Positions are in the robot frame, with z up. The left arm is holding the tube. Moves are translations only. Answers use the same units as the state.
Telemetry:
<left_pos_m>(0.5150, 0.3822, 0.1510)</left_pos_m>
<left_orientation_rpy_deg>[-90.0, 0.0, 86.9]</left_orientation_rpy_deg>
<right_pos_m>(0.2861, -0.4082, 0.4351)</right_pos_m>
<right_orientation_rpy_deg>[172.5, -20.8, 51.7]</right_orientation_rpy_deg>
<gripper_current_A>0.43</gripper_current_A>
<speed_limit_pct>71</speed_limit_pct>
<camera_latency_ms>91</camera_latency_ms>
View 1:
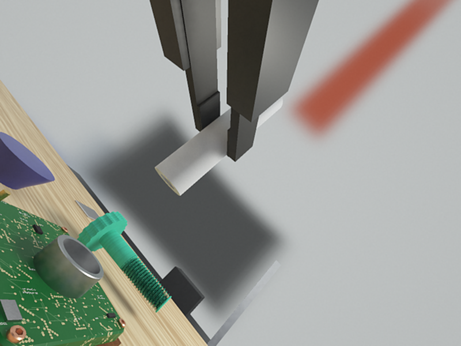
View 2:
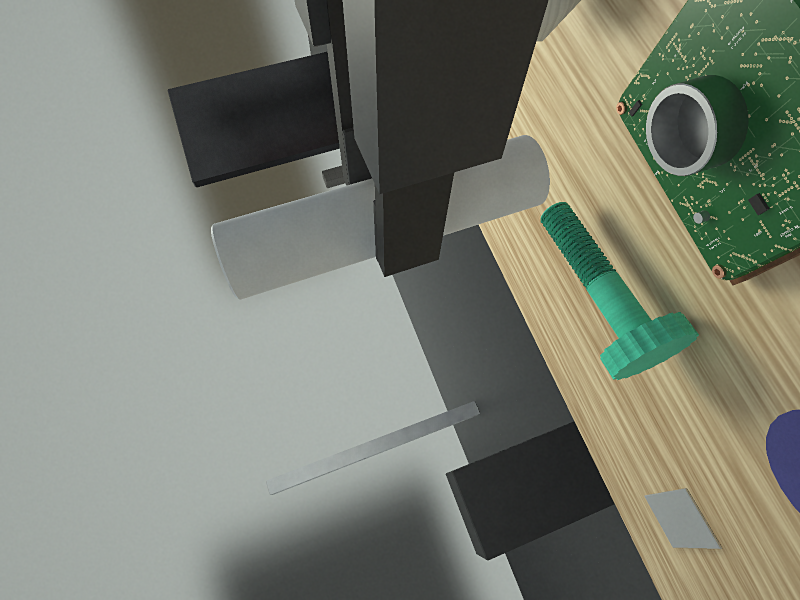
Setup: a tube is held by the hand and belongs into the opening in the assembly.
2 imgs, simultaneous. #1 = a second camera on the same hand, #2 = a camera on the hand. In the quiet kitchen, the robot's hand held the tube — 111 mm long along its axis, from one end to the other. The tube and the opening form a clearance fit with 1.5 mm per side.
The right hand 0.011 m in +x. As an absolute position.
(0.2971, -0.4082, 0.4351)
